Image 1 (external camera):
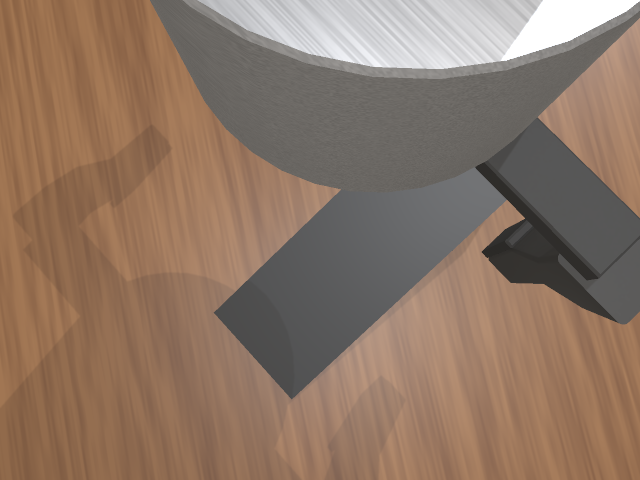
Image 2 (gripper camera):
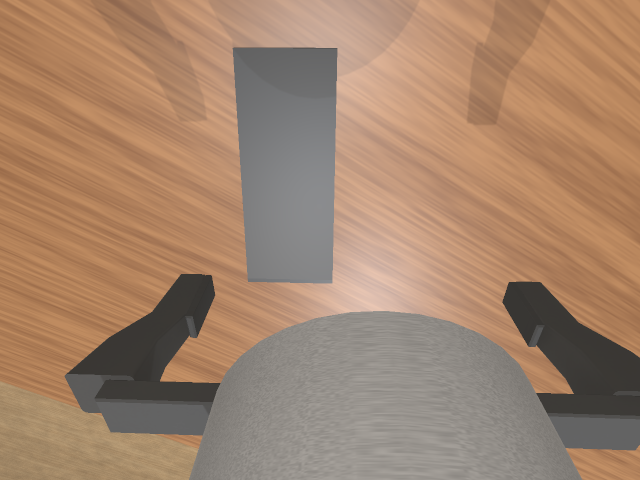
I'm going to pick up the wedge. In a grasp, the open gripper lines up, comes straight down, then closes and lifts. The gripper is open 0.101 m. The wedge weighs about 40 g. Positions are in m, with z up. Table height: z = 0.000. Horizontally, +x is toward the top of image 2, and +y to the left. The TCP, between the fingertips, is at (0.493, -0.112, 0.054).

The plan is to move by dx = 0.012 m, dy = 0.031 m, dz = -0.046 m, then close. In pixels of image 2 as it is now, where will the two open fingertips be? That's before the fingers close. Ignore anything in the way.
(169, 197) and (398, 201)

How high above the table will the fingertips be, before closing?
0.008 m

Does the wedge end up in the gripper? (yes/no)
yes

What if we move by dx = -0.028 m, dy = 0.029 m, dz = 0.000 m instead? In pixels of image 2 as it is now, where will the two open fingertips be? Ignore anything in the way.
(152, 339) and (411, 346)

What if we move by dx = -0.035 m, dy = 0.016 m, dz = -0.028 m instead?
(206, 307) and (425, 313)

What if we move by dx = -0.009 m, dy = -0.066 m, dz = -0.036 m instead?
(388, 253) and (622, 258)
